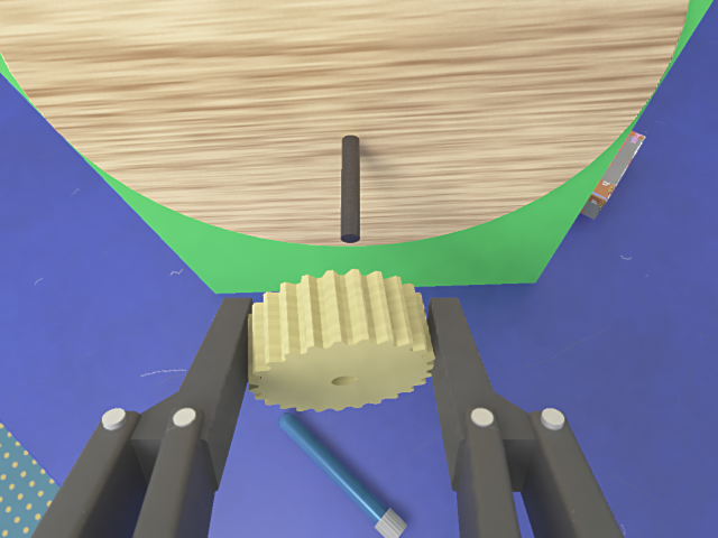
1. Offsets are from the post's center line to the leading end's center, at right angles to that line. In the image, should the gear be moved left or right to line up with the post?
Right
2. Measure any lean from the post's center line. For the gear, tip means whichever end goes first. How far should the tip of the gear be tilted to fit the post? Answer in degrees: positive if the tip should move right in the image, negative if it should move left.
+7°
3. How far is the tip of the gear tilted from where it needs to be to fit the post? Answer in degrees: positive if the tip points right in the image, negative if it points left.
-7°
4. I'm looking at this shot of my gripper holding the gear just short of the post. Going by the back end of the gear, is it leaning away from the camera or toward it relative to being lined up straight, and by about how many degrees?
Toward the camera, 9°
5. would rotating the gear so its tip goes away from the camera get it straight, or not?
no
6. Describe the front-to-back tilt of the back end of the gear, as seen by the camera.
Leaning toward the camera
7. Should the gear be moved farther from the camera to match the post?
No
